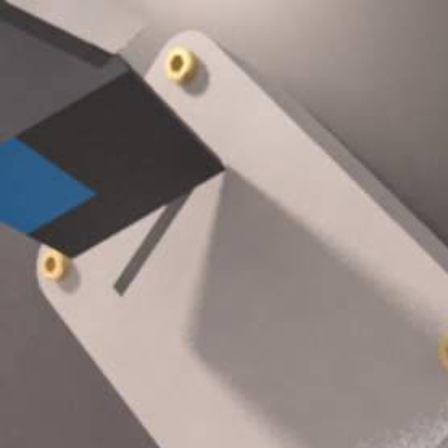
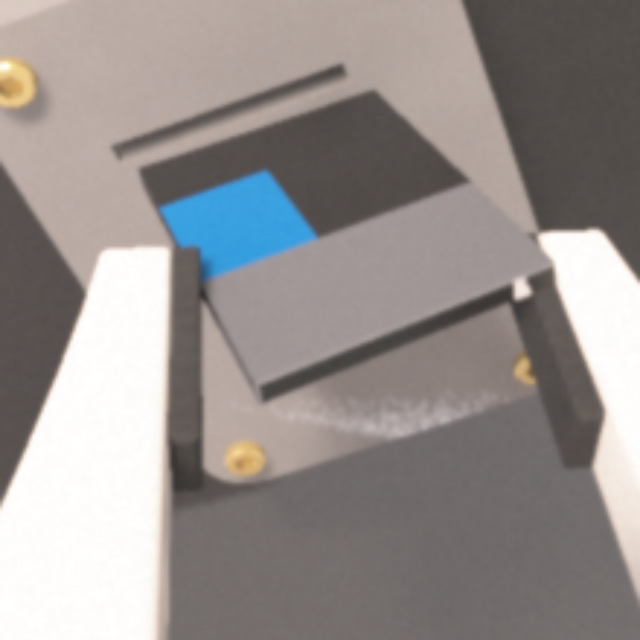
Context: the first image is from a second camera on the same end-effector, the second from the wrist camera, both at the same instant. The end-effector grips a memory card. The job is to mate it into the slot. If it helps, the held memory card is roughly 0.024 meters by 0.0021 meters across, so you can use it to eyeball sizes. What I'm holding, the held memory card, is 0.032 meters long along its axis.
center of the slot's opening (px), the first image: [159, 228]
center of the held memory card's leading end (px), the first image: [147, 209]
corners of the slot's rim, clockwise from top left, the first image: [200, 154], [210, 165], [121, 297], [112, 286]
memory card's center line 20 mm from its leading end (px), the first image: [21, 116]
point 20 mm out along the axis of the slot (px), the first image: [9, 188]
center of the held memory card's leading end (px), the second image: [260, 135]
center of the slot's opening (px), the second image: [229, 114]
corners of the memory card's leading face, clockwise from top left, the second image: [137, 167], [373, 88], [375, 106], [142, 186]
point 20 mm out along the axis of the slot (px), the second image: [236, 250]
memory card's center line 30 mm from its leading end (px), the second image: [401, 316]
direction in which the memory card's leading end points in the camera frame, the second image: [-0.39, -0.39, 0.84]
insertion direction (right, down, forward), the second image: [-0.10, -0.53, 0.84]
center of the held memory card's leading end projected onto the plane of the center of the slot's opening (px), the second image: [258, 111]
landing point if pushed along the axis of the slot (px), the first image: [172, 216]

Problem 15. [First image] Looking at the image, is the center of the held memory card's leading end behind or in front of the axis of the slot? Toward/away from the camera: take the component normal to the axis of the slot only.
in front

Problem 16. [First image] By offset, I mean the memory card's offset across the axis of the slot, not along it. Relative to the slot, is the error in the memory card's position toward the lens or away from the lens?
Toward the lens

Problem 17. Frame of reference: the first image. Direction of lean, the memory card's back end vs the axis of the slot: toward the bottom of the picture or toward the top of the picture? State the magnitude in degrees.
up, 16.6°

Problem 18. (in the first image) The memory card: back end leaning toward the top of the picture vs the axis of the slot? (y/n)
yes

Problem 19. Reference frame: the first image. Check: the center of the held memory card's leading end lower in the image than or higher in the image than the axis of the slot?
higher

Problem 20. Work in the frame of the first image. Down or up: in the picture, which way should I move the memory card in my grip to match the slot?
down

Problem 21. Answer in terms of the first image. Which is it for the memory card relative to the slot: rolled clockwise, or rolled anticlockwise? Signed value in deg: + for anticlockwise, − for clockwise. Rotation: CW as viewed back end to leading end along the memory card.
-13.0

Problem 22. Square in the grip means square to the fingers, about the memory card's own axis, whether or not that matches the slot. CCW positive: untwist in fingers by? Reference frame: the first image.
-9.8°

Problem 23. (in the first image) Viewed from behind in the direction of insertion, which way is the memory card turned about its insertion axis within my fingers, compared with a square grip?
Anticlockwise

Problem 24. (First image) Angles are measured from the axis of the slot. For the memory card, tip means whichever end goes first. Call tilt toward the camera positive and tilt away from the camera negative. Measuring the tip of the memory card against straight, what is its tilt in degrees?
-8.5°

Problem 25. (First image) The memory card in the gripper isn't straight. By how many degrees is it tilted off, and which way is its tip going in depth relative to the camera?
8.5°, tip away from the camera

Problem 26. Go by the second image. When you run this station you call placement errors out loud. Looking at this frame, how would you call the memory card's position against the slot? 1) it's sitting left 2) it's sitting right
2

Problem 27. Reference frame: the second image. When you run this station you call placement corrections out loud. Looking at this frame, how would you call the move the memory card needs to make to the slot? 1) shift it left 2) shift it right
1
